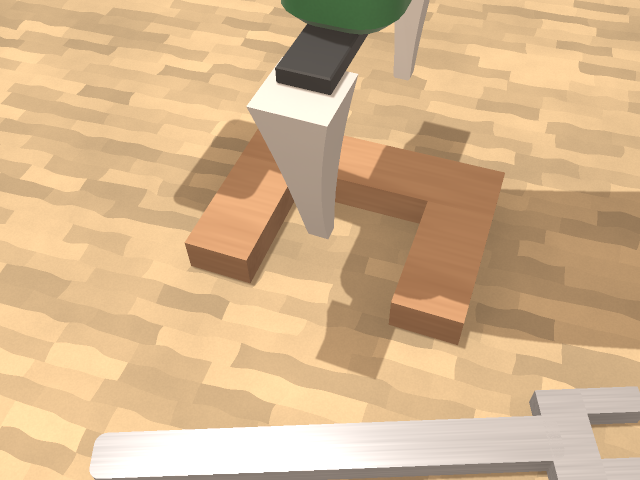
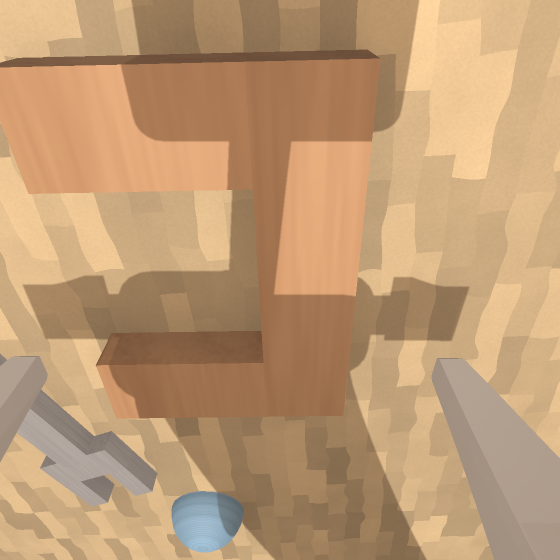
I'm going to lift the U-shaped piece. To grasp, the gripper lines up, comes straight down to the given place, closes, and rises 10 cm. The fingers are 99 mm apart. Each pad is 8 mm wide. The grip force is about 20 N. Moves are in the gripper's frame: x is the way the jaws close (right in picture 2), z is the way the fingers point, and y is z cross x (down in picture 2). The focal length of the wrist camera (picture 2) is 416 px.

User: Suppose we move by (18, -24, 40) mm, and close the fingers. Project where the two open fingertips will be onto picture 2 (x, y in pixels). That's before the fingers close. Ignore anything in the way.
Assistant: (139, 210) and (471, 212)

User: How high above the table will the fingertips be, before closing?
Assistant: 6 mm

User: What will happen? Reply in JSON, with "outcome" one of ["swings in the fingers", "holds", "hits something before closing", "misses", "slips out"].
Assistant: {"outcome": "holds"}

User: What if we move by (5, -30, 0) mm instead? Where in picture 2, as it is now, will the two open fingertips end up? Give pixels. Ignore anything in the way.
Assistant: (23, 265) and (490, 267)

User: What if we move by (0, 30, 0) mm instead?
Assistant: (76, 436) and (412, 437)

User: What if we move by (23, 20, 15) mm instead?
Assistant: (162, 376) and (480, 377)
